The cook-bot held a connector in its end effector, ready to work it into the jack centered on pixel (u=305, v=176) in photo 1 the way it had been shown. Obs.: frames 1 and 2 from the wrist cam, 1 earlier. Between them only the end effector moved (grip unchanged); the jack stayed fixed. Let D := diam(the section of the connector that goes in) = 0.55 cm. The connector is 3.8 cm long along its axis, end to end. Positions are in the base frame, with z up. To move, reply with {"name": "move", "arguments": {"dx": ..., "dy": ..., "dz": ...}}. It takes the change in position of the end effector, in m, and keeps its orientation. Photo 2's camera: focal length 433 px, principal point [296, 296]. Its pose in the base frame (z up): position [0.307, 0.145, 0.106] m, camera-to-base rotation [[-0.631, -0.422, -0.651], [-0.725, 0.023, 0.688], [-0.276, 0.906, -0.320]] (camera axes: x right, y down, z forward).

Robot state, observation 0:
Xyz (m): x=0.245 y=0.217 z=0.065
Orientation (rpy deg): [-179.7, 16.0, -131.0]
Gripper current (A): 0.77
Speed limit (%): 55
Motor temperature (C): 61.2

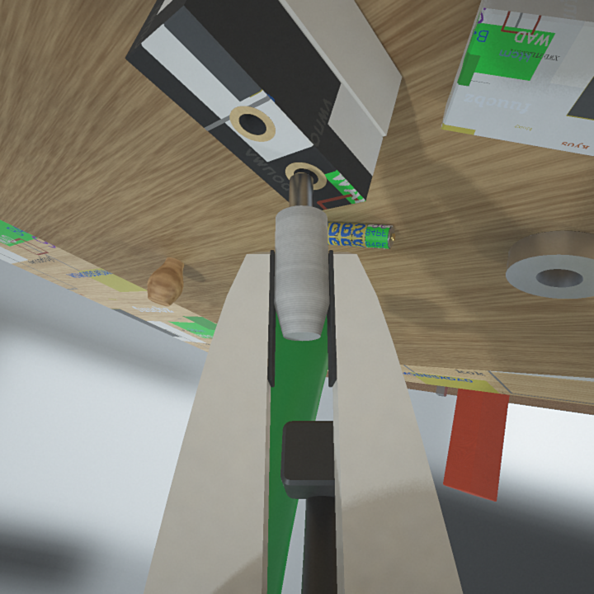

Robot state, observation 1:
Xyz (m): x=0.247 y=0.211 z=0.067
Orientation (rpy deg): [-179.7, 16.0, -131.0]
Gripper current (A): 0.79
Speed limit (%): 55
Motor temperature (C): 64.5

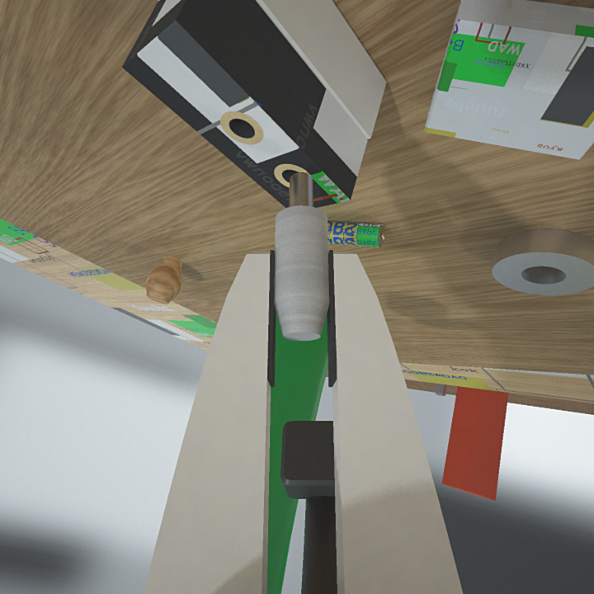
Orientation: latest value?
[-179.7, 16.0, -131.0]

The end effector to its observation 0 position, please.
{"name": "move", "arguments": {"dx": -0.002, "dy": 0.006, "dz": -0.002}}
